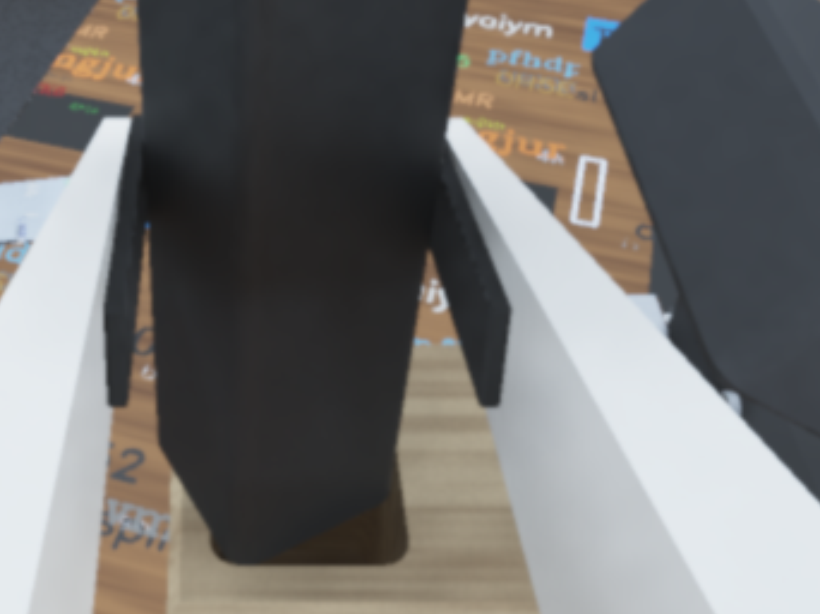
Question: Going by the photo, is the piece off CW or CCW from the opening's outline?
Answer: It's off 28° CCW.

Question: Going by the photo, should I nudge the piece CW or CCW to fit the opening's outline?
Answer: Nudge it 28° CW.

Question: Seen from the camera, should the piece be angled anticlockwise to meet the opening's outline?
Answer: No

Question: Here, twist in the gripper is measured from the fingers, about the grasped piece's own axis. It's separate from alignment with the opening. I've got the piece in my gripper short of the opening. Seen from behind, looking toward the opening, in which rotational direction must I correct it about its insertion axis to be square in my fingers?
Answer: Clockwise

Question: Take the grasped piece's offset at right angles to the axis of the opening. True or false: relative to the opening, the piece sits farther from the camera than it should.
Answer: True

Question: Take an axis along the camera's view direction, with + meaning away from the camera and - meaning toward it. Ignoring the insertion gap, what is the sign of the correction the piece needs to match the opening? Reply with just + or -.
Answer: -

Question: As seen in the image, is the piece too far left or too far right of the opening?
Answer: Too far left
